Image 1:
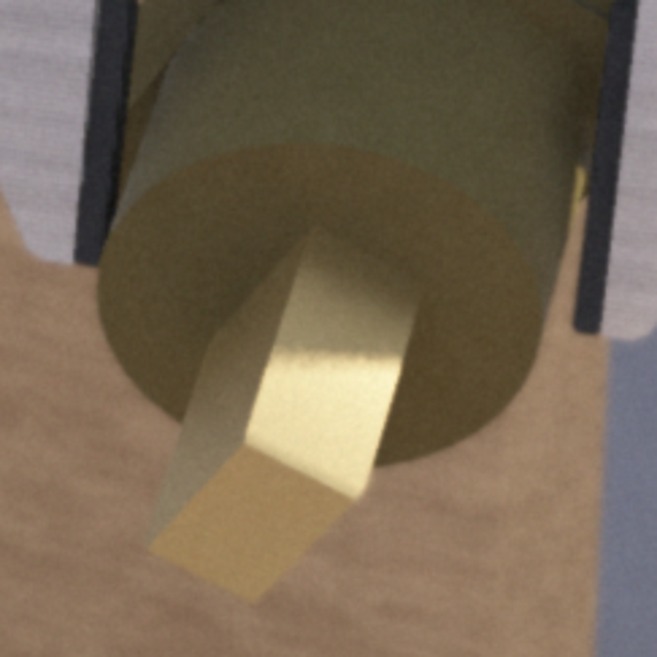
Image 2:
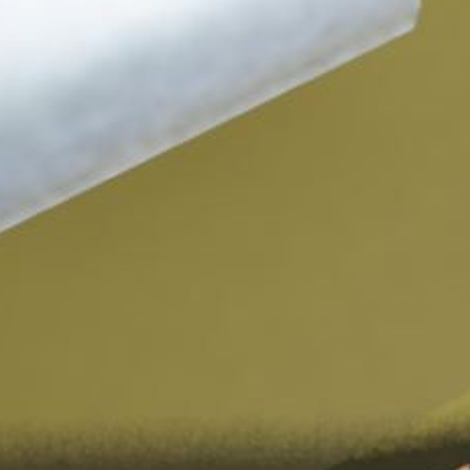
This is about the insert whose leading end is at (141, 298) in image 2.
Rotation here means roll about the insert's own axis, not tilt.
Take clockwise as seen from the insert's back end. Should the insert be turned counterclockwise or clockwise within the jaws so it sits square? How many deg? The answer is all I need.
Clockwise, 28.4 degrees
